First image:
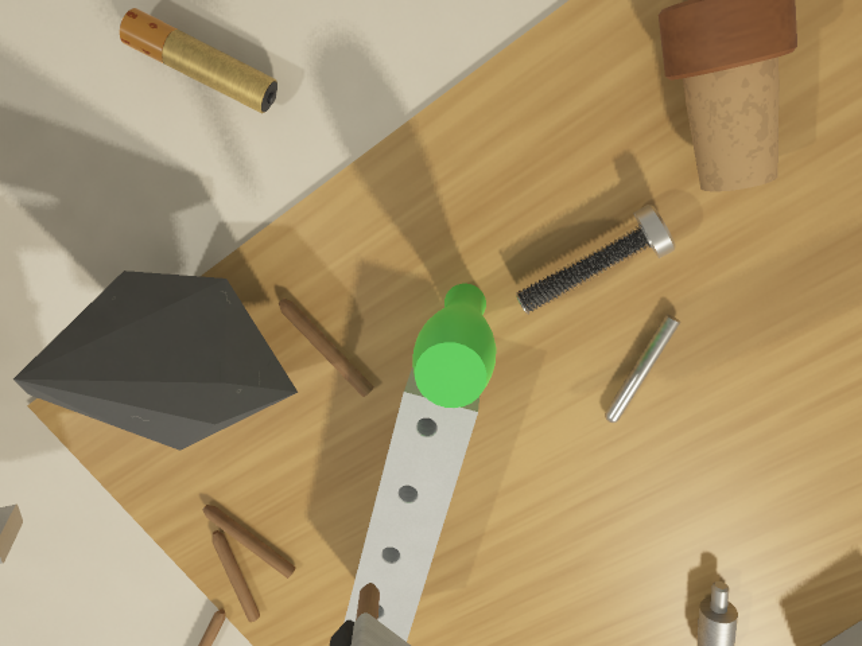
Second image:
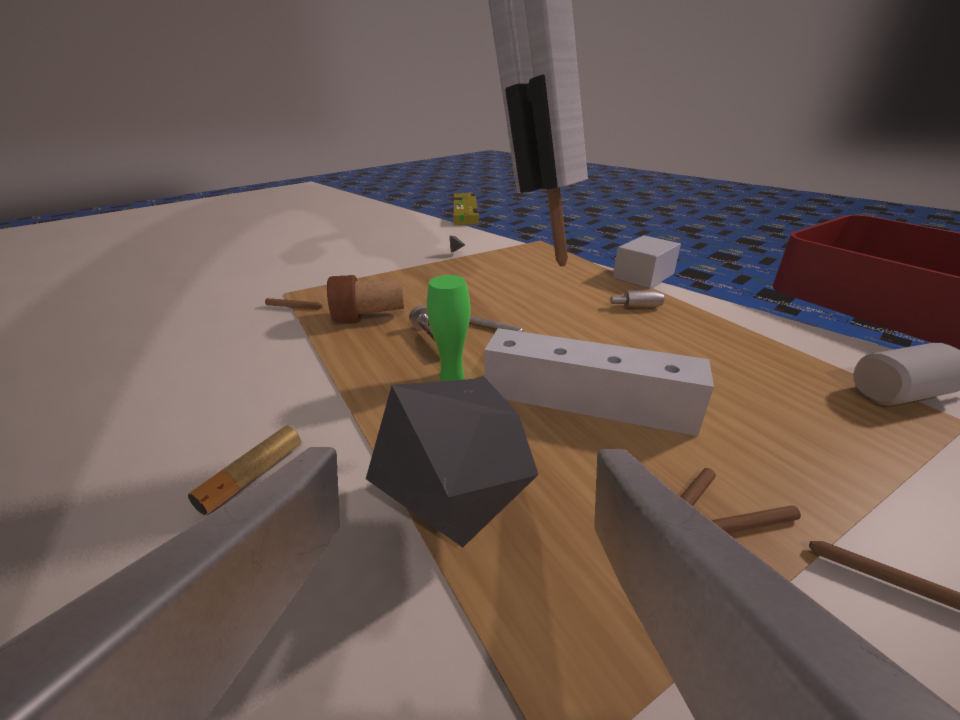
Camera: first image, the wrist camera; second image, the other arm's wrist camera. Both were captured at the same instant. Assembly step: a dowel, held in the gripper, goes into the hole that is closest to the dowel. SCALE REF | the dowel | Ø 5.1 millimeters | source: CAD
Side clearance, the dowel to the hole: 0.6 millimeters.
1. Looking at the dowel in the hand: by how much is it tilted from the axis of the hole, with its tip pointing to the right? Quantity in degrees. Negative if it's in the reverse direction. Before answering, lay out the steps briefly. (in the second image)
Tip at x=562, y=265
30 mm back along its center line: x=553, y=190
If it were straight, that would be at x=569, y=190
The difference has a component of 16.1 px to the left
At about 2.61 px/mm, that's 16.1 / 2.61 = 6.2 mm
Its back end leans asin(6.2 / 30) = 12° that way, so its tip points to the right
Answer: 12
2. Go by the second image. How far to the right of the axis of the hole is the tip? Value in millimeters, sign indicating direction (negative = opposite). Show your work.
Tip at x=562, y=265, hole at x=559, y=351
Gap along the axis ≈ 43.2 mm
Pushed straight in, it lands at x=554, y=354
Its miss has a component of 4.9 px to the left
Scale that way ≈ 2.15 px/mm
Offset = 4.9 / 2.15 = 2.3 mm
Answer: -2.3
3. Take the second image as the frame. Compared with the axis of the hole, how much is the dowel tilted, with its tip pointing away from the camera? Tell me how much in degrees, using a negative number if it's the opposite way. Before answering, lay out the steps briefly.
If it were straight, the dowel would be seen about 70° from end-on
It's seen about 77° from end-on
Its back end leans 77 - 70 = 7° further from the camera, so its tip points nearer to the camera
Answer: -7
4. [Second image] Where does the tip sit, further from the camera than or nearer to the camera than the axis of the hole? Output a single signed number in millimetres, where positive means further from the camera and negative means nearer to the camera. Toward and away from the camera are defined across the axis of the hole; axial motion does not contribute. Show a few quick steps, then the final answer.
The second image: tip at x=562, y=265, hole at x=559, y=351
The first image: tip at x=370, y=587, hole at x=407, y=494
Let g be the gap along the axis, d the offset away from the second image's camera, and s the offset to the right in the second image
s ≈ -2.3 mm
In the second image it looks 35.6 mm out along the axis: 0.86 g + 0.51 d = 35.6
In the first image it looks -3.4 mm across the axis (right is positive): 0.99 d + 0.1 s = -3.4
Solving: g = 43.3 mm, d = -3.2 mm
Answer: -3.2
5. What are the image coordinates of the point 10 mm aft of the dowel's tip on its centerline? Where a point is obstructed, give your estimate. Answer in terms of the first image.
x=367, y=611
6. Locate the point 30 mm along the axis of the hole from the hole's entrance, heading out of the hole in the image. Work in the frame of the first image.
x=391, y=560
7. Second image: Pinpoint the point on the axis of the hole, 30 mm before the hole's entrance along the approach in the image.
x=565, y=292
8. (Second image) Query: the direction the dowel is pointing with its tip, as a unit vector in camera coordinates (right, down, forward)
[0.19, 0.90, 0.38]
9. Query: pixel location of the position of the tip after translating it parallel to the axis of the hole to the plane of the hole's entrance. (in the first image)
x=398, y=486
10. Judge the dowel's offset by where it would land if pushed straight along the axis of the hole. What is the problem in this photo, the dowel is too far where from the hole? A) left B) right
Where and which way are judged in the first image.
A
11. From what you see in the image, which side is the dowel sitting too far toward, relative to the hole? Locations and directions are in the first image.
The left
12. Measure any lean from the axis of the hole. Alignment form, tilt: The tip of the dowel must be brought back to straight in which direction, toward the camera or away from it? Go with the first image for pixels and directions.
The tip must be brought back 13° toward the camera.
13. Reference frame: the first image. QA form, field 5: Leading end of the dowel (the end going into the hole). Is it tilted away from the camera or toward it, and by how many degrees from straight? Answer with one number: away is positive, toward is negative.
13°
